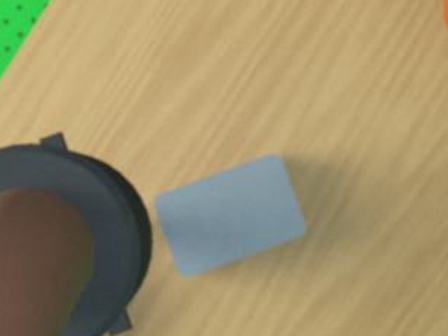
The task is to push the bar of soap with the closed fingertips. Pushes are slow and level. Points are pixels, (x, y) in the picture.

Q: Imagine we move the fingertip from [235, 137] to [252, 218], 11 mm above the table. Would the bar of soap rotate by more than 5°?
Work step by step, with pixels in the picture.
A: In the picture, it goes mostly down.
The center of mass is at [229, 214].
The push's line passes right of the center of mass.
Pushing down, right of the center of mass, turns it clockwise.
Answer: Yes
